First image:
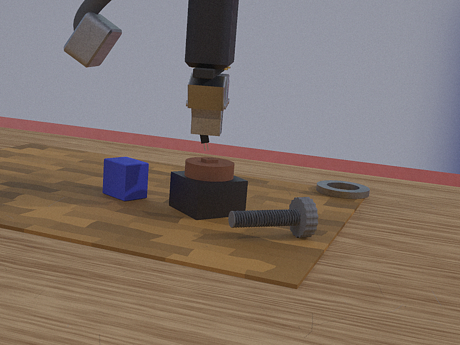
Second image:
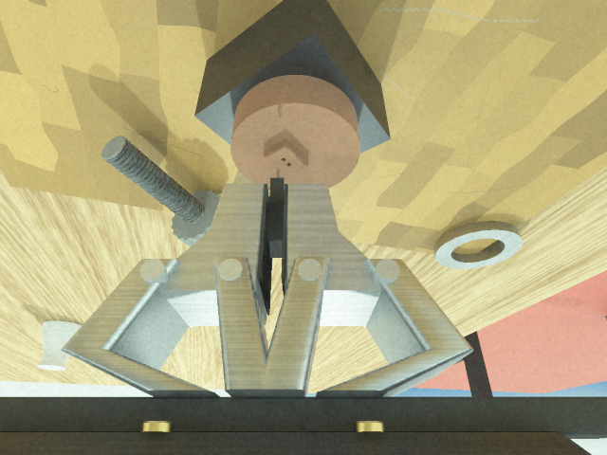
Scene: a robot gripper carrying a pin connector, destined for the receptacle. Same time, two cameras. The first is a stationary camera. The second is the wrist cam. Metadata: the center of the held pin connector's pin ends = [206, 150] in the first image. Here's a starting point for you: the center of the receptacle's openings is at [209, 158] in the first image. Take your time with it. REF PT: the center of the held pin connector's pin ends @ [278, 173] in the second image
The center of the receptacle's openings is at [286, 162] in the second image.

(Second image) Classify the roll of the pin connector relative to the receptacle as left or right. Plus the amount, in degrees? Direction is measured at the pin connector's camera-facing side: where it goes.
Hard to tell from this view: probably between 23° right and 54° right. A closer look or another angle would help.

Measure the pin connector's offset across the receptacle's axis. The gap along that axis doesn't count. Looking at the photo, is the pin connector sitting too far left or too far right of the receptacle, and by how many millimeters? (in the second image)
Too far left, 2 mm

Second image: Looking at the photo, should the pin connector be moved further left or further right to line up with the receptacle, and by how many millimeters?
Further right, 2 mm

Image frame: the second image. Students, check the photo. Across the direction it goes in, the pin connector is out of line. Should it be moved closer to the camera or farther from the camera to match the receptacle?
Farther

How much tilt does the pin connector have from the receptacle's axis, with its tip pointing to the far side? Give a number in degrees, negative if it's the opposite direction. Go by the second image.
14

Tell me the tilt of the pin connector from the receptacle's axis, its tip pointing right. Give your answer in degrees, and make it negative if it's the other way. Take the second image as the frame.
-1
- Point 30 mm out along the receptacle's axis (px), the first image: [212, 120]
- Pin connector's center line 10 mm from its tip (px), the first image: [204, 137]
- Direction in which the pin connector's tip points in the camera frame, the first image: [0.16, 0.98, 0.15]
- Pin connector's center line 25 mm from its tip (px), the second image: [276, 236]
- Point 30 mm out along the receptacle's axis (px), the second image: [283, 251]
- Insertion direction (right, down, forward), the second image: [0.00, -0.85, 0.53]
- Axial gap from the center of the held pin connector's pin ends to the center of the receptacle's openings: 6 mm
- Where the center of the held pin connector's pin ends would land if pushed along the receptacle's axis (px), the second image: [279, 155]
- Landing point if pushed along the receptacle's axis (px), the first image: [206, 158]
